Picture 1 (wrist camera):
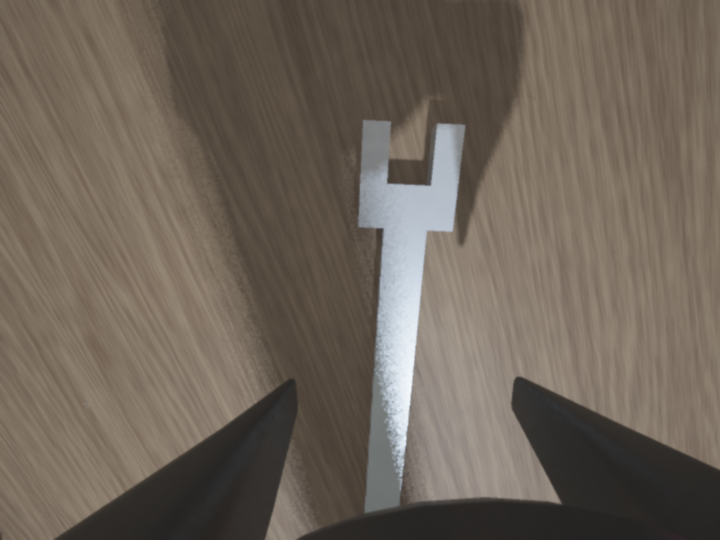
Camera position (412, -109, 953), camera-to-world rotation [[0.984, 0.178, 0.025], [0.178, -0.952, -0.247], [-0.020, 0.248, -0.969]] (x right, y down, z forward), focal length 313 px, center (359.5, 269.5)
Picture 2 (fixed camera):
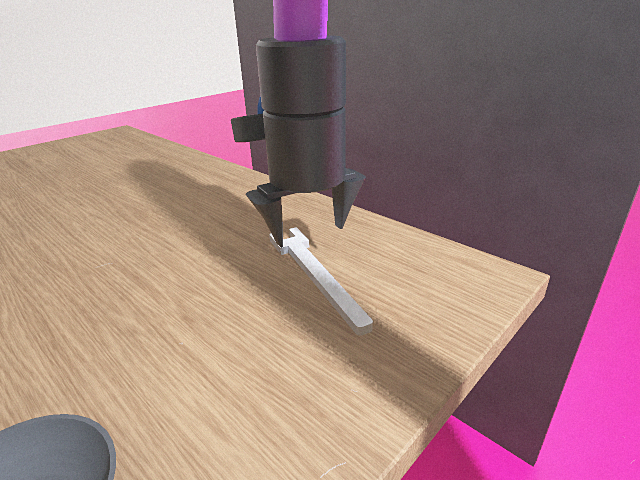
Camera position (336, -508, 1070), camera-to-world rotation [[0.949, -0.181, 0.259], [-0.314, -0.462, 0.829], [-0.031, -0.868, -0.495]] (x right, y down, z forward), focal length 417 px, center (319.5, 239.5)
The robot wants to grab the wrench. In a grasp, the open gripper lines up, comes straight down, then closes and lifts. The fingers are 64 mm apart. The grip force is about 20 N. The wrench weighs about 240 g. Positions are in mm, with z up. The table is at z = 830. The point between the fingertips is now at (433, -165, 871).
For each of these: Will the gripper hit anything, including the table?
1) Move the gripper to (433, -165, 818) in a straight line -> Yes.
